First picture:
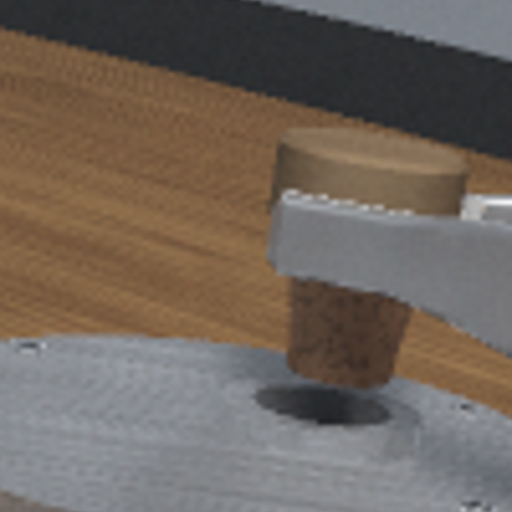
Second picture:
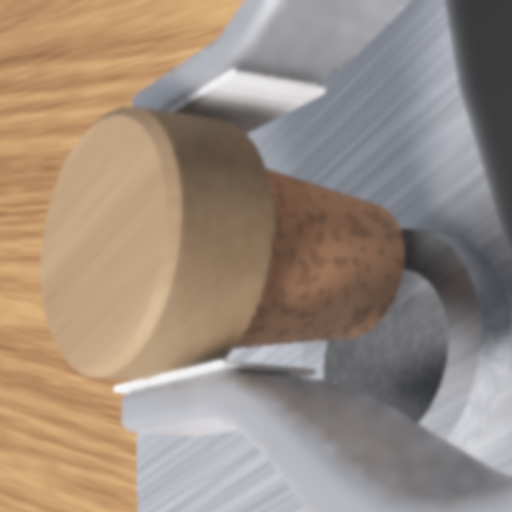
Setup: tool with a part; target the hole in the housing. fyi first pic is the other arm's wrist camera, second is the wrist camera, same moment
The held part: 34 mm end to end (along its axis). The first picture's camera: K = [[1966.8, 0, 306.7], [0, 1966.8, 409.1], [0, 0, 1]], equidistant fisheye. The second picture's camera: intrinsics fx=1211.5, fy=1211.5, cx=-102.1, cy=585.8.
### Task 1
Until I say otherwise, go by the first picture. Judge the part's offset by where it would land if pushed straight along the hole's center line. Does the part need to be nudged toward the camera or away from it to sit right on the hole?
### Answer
Toward it

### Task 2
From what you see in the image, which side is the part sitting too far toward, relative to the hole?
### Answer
The right

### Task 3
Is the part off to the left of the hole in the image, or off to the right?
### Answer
It's off to the right.
